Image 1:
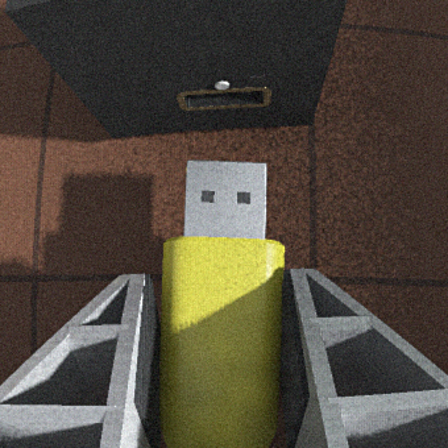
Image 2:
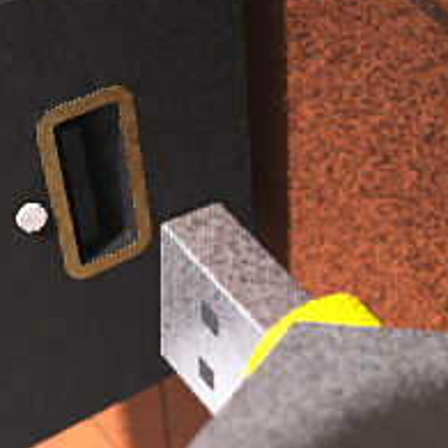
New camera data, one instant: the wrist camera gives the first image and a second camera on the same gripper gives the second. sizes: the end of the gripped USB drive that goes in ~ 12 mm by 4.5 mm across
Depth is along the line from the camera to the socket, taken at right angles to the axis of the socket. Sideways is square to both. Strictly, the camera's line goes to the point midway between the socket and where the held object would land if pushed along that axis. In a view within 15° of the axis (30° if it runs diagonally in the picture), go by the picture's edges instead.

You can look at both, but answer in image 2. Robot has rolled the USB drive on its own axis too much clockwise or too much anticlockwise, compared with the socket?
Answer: clockwise

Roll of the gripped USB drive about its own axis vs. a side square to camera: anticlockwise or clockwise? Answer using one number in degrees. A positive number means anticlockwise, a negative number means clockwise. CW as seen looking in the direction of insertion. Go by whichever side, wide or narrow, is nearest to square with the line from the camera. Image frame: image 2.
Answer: -31

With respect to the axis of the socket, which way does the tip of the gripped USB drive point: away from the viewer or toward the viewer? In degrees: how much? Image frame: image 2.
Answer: toward, 4 degrees

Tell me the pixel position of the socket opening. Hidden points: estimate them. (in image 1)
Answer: (224, 99)

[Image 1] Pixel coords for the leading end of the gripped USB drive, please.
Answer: (226, 164)

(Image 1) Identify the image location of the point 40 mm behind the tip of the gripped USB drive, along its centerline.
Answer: (218, 426)

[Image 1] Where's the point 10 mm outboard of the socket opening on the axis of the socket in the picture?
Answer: (226, 156)

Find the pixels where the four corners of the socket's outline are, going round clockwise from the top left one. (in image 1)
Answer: (183, 95), (263, 90), (263, 103), (187, 107)

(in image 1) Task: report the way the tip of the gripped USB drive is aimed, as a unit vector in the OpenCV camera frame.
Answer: [0.03, -1.00, -0.02]

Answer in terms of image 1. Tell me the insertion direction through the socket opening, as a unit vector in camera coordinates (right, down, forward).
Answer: [-0.03, -1.00, -0.01]

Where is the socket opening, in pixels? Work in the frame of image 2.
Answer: (98, 187)

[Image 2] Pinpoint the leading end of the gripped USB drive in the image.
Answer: (187, 279)

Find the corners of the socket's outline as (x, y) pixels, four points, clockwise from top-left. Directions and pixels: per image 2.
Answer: (51, 125), (117, 99), (138, 241), (80, 267)

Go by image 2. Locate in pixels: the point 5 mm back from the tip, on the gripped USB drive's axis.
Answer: (230, 327)

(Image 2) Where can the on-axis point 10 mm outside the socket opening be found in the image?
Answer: (176, 268)

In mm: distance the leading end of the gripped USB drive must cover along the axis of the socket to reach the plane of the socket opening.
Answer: 11.3 mm

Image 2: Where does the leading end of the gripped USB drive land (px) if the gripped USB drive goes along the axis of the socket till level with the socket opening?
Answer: (98, 187)

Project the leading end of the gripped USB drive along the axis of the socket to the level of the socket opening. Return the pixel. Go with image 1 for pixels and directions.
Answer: (224, 99)
